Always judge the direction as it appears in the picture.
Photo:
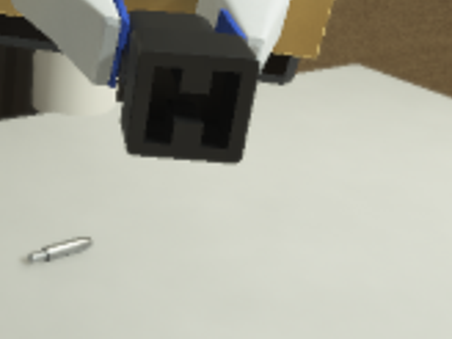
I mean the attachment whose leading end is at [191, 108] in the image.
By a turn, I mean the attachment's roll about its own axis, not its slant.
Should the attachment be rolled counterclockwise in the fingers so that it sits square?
No
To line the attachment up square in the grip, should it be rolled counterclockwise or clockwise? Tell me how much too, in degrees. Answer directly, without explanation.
4 deg clockwise
